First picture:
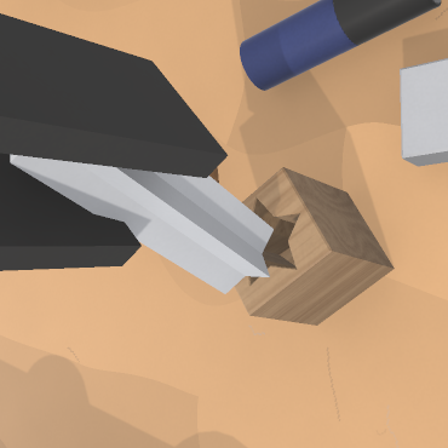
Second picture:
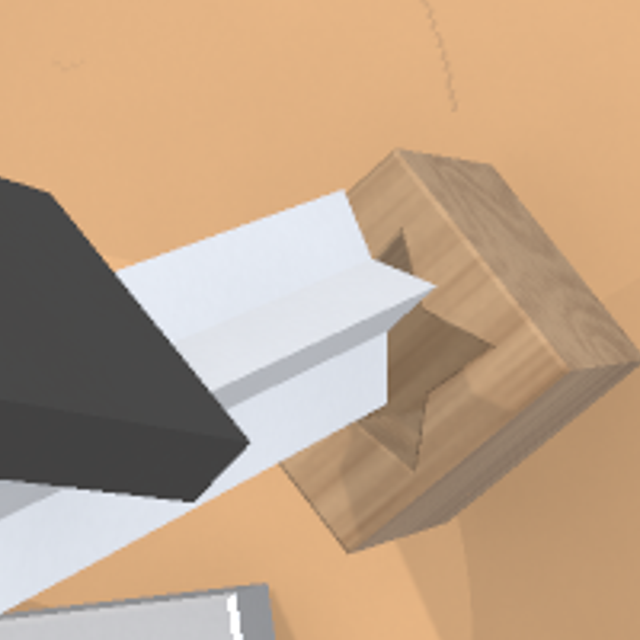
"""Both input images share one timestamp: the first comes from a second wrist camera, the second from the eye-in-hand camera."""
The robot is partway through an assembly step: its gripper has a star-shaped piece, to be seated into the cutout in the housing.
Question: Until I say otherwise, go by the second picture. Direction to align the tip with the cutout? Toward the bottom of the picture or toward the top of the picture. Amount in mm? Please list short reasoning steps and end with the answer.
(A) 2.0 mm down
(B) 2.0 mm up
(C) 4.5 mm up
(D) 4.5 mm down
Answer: Tip at (336, 301), cutout at (369, 355)
Gap along the axis ≈ 8.6 mm
Pushed straight in, it lands at (369, 301)
Its miss has a component of 54.0 px toward the top of the picture
Scale that way ≈ 12.07 px/mm
Offset = 54.0 / 12.07 = 4.5 mm
Answer: D
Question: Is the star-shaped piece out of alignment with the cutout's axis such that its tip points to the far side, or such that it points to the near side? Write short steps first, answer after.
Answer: Tip at (336, 301)
20 mm back along its center line: (219, 354)
If it were straight, that would be at (248, 303)
The difference has a component of 34.4 px to the far side
At about 12.75 px/mm, that's 34.4 / 12.75 = 2.7 mm
Its back end leans asin(2.7 / 20) = 8° that way, so its tip points to the near side
Answer: near side
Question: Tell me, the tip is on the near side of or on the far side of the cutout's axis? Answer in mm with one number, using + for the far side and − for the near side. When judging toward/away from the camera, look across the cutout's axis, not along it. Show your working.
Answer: The second picture: tip at (336, 301), cutout at (369, 355)
The first picture: tip at (241, 255), cutout at (265, 241)
Let g be the gap along the axis, d the offset away from the second picture's camera, and s the offset downward in the second picture
s ≈ -4.5 mm
In the second picture it looks 2.4 mm out along the axis: 0.31 g + 0.95 d + 0.03 s = 2.4
In the first picture it looks 4.1 mm out along the axis: 0.56 g - 0.81 d + 0.18 s = 4.1
Solving: g = 8.6 mm, d = -0.1 mm
Answer: -0.1
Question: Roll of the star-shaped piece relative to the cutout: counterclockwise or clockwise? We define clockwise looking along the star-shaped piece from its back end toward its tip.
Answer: counterclockwise
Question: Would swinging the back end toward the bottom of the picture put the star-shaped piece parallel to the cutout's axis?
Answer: no
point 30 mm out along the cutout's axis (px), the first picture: (182, 218)
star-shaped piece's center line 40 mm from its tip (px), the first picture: (147, 188)
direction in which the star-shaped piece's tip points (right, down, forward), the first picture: [0.47, 0.30, 0.83]
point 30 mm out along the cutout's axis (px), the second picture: (243, 366)
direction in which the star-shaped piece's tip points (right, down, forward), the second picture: [0.50, -0.33, 0.80]
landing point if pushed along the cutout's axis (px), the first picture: (263, 260)
